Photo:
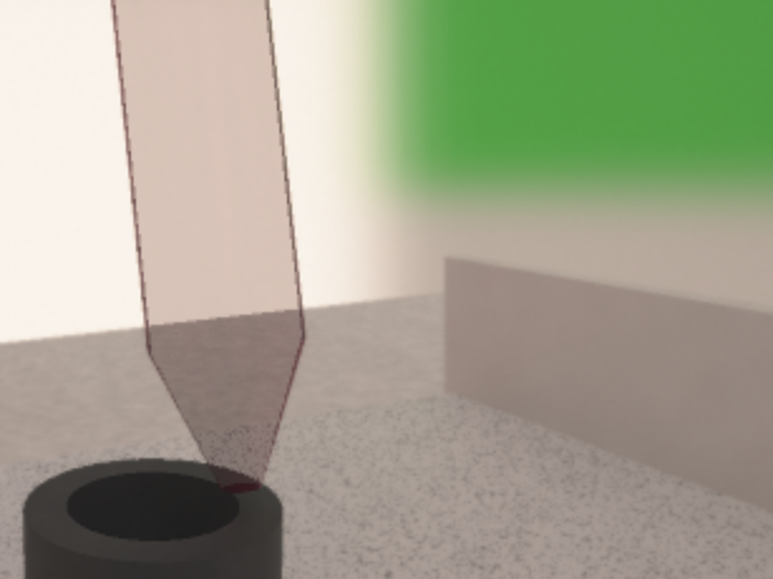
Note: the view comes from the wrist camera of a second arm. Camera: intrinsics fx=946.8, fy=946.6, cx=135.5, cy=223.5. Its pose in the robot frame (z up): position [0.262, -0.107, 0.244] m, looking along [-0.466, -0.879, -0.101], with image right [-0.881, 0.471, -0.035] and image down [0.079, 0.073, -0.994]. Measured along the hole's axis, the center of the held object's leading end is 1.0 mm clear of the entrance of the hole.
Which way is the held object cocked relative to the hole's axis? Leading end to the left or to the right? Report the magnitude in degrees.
6° right

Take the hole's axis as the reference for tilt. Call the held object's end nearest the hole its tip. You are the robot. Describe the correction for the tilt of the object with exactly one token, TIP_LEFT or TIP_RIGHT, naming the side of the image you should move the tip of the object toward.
TIP_LEFT

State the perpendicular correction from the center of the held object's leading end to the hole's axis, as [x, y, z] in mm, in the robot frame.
[7.9, -2.7, 0.3]

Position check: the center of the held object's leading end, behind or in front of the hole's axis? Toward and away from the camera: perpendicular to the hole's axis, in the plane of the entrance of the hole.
Behind

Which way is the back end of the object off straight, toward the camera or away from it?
Away from the camera, by 8°.

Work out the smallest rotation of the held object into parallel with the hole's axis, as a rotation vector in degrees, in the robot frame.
[-10, -1, 0]

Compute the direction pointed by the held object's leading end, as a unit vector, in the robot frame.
[0.01, 0.15, -0.99]

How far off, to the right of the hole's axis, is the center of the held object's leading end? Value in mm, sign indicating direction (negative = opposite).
8

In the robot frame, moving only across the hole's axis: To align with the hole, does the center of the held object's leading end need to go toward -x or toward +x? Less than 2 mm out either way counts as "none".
+x
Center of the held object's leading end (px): (241, 487)
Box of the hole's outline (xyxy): [66, 472, 239, 540]
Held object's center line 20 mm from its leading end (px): (218, 273)
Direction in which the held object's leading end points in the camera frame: [0.10, 0.99, -0.04]
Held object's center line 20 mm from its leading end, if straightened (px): (243, 275)
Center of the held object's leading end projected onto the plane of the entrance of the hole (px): (241, 497)
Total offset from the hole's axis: 8 mm
